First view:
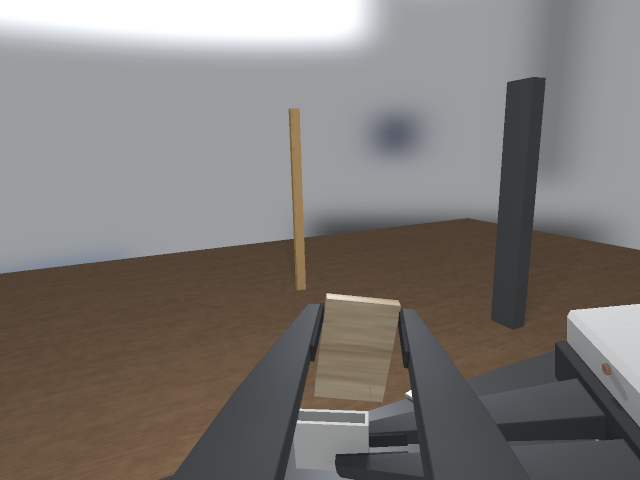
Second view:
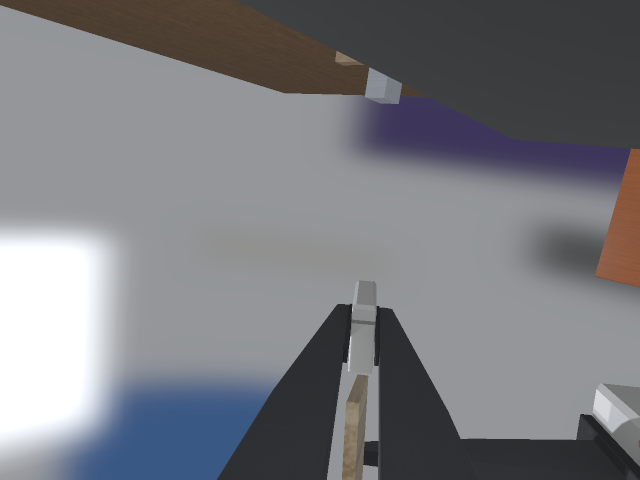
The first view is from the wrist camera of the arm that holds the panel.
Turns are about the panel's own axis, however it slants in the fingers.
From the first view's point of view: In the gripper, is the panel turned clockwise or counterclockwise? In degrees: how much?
Counterclockwise, 6°
